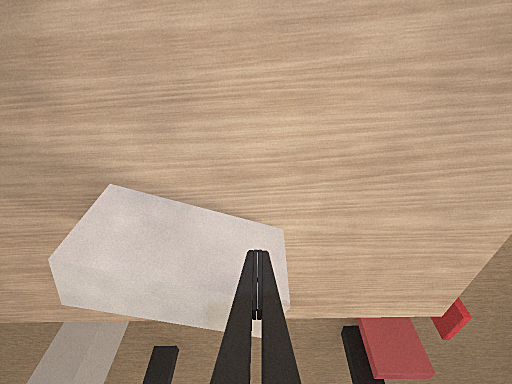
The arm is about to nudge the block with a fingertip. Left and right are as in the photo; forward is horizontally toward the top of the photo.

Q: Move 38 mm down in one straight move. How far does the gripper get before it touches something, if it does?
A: All the way
